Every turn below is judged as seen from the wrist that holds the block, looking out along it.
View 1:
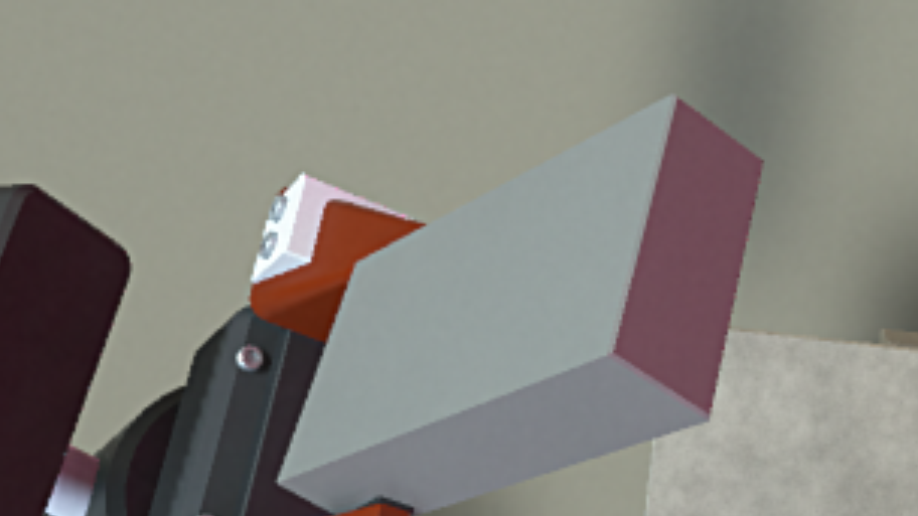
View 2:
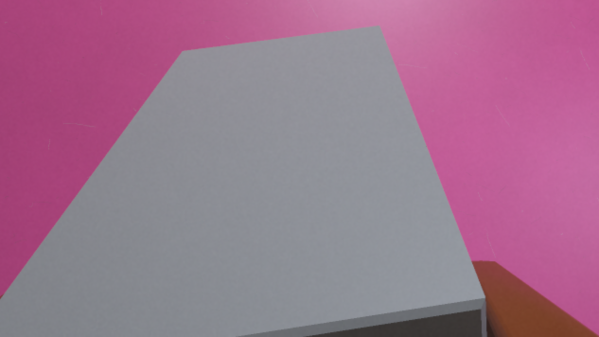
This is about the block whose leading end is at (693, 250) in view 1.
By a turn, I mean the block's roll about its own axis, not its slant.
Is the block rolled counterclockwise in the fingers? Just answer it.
Yes
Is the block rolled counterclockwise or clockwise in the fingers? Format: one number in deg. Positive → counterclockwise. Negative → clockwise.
6
